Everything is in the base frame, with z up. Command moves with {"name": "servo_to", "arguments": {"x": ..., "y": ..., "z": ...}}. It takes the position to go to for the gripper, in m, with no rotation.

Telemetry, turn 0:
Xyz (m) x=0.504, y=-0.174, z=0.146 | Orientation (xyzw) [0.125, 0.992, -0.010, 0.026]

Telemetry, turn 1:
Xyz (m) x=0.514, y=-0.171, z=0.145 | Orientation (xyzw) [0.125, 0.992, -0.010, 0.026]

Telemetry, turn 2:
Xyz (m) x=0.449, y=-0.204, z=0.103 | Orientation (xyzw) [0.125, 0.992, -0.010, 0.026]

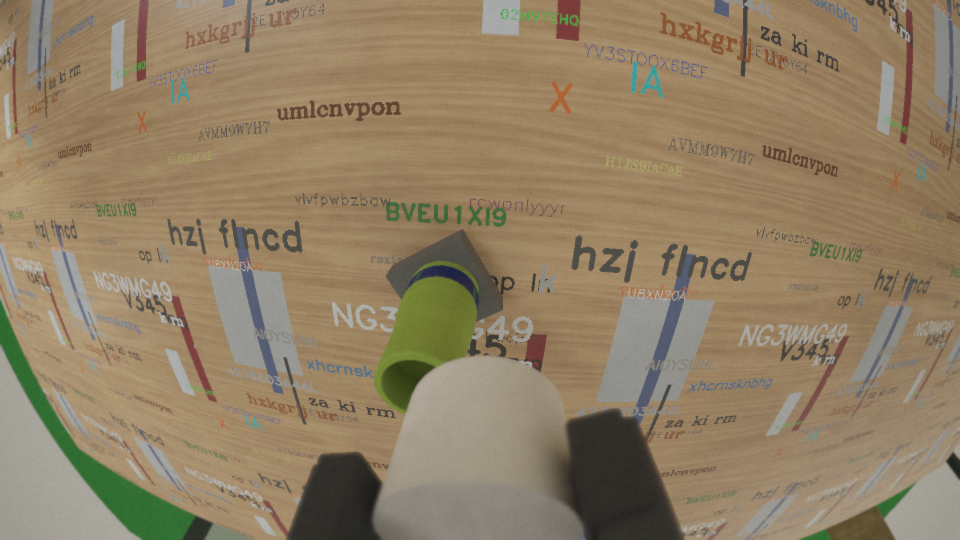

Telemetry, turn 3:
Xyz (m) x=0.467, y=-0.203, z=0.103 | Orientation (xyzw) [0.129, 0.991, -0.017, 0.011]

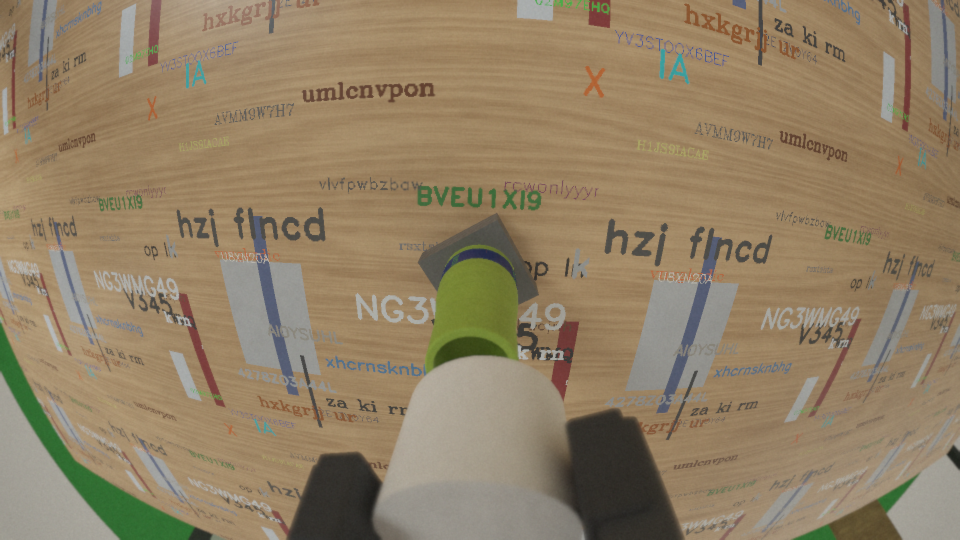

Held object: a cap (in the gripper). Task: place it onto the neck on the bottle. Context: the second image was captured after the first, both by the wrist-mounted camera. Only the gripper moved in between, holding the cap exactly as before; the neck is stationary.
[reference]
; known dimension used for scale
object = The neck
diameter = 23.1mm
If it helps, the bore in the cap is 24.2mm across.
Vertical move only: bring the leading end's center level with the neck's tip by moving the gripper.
{"name": "servo_to", "arguments": {"x": 0.467, "y": -0.203, "z": 0.080}}

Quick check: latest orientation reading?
[0.129, 0.991, -0.017, 0.011]

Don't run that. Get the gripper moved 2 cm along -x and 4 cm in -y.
{"name": "servo_to", "arguments": {"x": 0.447, "y": -0.243, "z": 0.103}}
